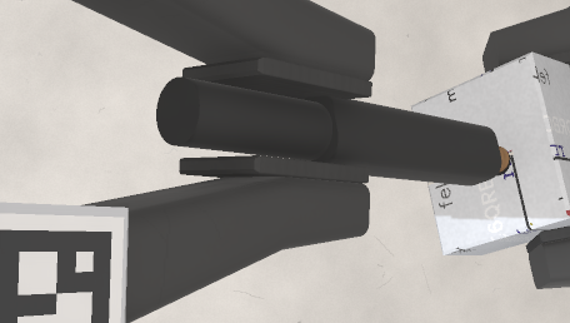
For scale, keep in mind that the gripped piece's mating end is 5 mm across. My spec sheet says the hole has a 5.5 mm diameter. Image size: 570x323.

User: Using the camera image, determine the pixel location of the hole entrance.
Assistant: [497, 161]
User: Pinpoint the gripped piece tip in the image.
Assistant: [498, 159]
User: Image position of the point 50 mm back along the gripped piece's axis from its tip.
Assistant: [325, 133]
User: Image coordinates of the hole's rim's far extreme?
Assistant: [485, 159]
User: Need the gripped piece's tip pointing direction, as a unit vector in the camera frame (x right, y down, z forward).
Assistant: [0.67, 0.01, 0.74]
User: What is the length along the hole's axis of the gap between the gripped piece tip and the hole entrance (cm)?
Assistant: 0.2 cm
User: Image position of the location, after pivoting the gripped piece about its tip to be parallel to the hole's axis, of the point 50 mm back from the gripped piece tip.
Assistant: [325, 133]
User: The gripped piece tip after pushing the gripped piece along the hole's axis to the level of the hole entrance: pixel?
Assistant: [504, 160]
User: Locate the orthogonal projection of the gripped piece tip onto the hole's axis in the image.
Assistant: [491, 160]
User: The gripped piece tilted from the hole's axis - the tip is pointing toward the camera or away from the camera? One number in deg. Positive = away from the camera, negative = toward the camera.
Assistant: 0
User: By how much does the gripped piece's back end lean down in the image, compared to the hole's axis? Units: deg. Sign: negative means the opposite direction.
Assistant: 0
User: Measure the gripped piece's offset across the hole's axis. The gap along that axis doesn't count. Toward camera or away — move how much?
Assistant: 1 mm away from the camera.
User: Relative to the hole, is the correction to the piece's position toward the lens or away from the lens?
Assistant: Away from the lens
